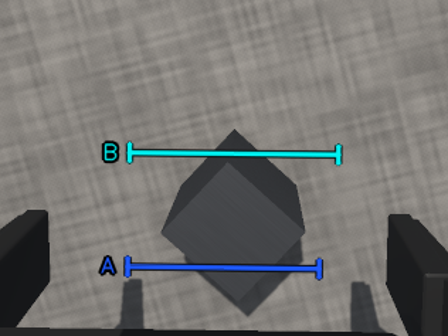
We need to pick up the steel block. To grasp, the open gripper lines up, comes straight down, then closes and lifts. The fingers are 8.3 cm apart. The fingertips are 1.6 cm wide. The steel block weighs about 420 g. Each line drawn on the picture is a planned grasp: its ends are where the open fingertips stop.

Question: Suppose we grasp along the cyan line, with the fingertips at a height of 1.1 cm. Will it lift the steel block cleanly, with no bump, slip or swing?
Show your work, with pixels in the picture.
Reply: Open fingertips: (129, 152) and (338, 154)
Way in: clear.
The fingers overlap it by 3.4 cm from their tips.
They meet a corner or a slope.
That's too steep for friction to hold.
Answer: No.
